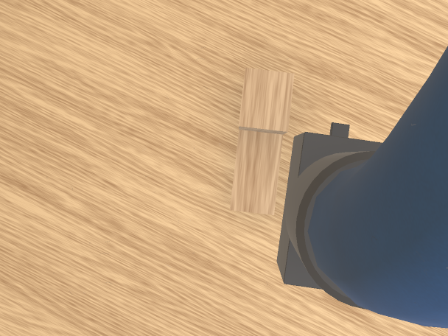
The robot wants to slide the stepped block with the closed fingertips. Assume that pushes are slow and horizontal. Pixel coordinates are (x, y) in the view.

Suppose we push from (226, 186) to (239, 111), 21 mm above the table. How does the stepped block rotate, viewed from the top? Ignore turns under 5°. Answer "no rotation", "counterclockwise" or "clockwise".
clockwise

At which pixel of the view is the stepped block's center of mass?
(262, 121)
